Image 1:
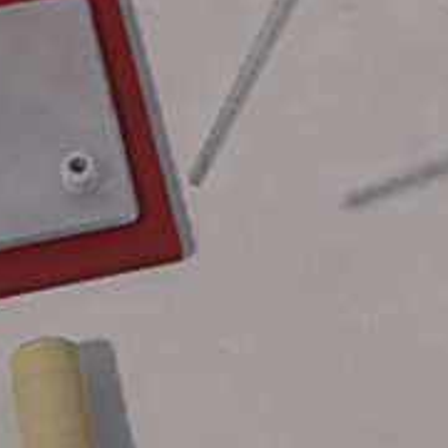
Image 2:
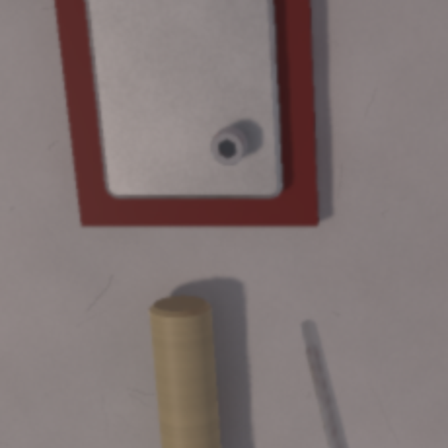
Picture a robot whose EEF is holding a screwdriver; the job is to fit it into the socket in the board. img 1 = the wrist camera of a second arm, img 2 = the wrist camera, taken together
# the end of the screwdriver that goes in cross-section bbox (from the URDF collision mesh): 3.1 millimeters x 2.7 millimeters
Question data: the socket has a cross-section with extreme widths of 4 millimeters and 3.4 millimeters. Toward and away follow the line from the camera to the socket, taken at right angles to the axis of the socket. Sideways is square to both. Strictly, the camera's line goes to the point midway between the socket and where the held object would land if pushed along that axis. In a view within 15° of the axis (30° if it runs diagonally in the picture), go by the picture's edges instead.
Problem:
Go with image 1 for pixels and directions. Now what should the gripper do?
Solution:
Swing the screwdriver's tail end 12 degrees left and 7 degrees away from the camera, pivoting on its tip. Move the screwdriver 20.8 mm left and 23.0 mm away from the camera. Then guide it straight in.
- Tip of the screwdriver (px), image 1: [196, 179]
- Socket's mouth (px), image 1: [78, 165]
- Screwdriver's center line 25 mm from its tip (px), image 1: [230, 112]
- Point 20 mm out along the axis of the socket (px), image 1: [72, 106]
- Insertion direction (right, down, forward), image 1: [0.00, 0.64, 0.77]
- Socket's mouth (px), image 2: [227, 148]
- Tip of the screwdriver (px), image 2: [308, 326]
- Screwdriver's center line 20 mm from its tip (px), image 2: [321, 380]
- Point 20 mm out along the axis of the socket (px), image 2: [212, 171]
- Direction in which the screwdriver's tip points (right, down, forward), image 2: [-0.19, -0.57, 0.80]
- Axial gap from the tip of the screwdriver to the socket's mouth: 29.9 mm
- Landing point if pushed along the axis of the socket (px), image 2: [320, 278]
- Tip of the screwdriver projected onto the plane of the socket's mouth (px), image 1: [197, 265]
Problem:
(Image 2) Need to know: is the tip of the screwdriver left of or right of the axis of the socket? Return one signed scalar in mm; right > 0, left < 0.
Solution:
26.4
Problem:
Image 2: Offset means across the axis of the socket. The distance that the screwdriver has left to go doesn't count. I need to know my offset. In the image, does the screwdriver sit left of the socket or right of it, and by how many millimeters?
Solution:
Right of it, 26.4 mm
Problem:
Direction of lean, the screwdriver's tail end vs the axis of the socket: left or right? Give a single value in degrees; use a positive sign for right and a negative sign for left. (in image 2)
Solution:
14
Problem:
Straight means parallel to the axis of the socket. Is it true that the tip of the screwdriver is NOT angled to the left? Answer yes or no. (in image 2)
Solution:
no
